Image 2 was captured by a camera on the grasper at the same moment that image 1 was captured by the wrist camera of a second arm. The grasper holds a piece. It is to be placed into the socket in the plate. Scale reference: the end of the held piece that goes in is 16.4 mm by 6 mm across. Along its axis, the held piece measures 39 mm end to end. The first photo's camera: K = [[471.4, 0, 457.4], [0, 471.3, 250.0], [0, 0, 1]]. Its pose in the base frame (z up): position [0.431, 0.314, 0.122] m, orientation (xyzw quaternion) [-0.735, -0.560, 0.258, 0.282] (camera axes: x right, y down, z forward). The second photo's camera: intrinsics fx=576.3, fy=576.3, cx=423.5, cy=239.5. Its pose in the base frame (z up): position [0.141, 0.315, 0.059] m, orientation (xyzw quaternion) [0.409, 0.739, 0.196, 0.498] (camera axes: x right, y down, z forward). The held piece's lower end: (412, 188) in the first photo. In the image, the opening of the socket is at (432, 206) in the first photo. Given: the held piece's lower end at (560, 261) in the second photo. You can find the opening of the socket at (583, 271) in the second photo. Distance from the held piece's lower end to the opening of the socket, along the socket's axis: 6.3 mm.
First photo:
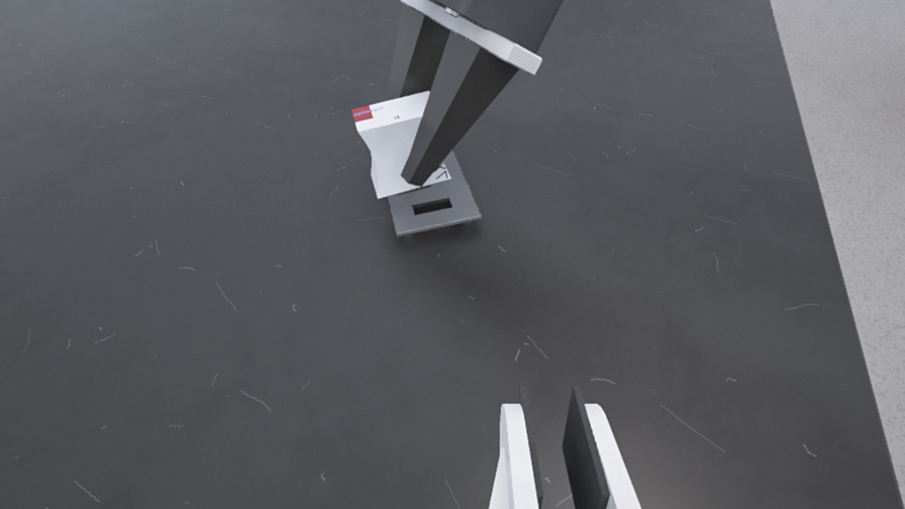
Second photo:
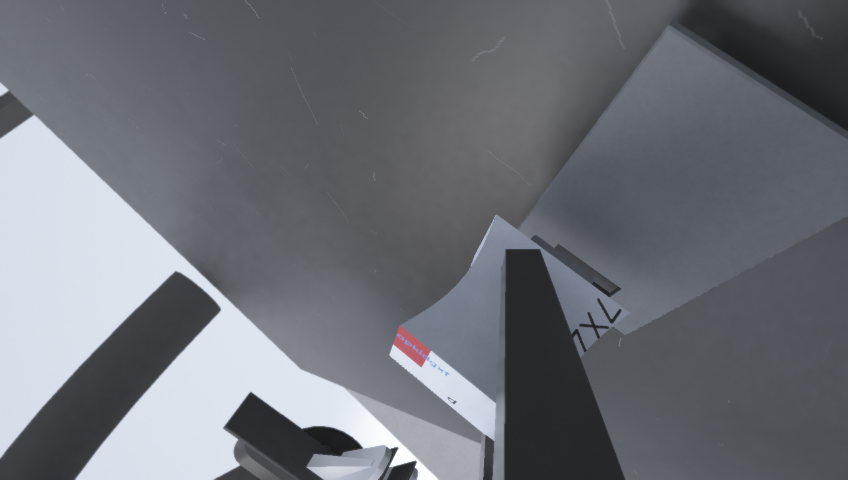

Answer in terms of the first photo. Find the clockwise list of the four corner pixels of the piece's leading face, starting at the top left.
(395, 189), (427, 180), (430, 187), (397, 195)
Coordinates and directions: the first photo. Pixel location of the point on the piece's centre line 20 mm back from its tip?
(404, 150)
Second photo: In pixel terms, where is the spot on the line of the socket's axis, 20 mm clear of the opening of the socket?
(542, 335)
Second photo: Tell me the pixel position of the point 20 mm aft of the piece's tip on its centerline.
(512, 325)
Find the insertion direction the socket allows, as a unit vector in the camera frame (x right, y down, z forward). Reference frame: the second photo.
[0.58, -0.70, 0.43]
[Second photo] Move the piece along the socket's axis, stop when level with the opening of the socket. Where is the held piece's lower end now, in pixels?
(573, 241)
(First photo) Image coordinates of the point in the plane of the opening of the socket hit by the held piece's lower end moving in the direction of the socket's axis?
(414, 198)
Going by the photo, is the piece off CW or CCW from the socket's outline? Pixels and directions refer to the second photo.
It's off 2.7° CCW.
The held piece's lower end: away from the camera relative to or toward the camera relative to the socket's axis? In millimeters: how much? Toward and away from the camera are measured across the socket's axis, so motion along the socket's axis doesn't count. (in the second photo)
9 mm toward
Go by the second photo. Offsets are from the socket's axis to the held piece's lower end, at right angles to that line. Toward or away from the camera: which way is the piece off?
Toward the camera
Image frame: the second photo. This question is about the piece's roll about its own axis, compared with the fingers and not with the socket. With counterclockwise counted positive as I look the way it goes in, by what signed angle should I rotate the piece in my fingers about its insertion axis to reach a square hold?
11.4°
